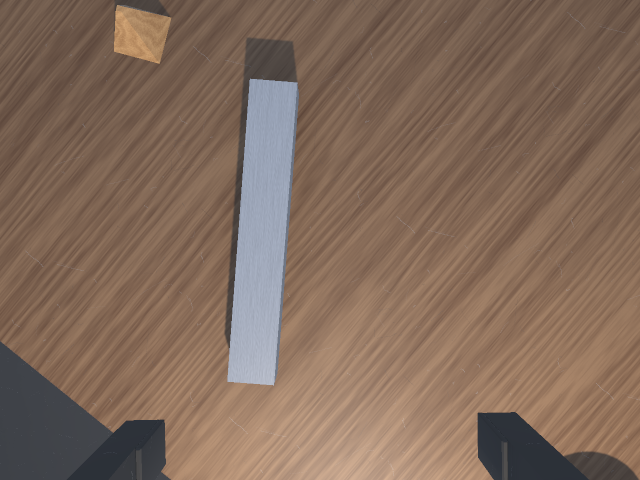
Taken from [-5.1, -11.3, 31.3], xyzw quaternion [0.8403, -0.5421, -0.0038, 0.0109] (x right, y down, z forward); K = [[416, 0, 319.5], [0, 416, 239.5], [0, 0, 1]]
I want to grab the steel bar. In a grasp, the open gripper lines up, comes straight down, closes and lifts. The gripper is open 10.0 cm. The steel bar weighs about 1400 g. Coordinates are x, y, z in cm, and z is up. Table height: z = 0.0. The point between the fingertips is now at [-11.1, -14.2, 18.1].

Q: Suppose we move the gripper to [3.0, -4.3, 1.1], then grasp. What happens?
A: It swings in the fingers, since they grip too far from its center of mass.
